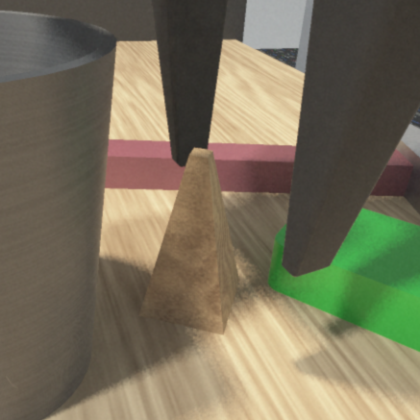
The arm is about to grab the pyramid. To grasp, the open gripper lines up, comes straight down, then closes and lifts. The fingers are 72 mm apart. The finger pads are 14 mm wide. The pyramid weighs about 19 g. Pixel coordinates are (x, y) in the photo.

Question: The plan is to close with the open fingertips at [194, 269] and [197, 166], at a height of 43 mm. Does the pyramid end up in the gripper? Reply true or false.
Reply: true
